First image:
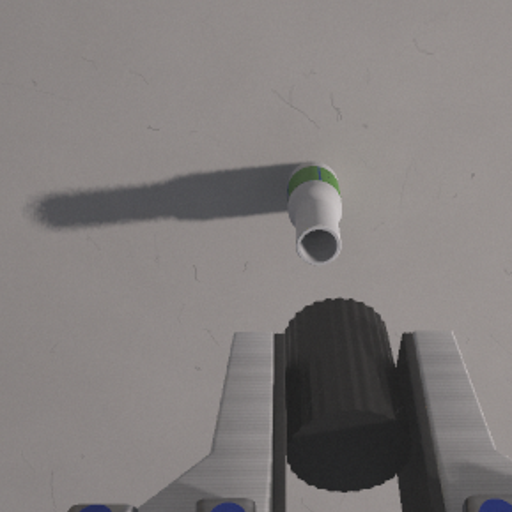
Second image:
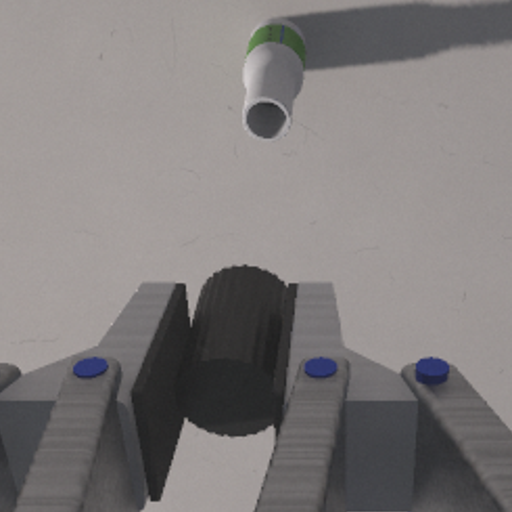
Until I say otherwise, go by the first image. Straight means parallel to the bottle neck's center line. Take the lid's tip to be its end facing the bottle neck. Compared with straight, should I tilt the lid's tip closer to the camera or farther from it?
Farther from the camera.
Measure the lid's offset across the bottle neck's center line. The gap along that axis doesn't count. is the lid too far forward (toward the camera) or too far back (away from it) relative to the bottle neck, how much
too far forward, 9 mm
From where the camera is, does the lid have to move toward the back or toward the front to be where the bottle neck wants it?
back
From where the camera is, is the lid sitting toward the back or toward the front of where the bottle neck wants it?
front
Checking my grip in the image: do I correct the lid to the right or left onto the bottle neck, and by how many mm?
Left, 1 mm
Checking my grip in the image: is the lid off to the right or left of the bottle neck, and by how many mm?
Right, 1 mm
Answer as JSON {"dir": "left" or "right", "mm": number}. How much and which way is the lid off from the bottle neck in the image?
{"dir": "right", "mm": 1}
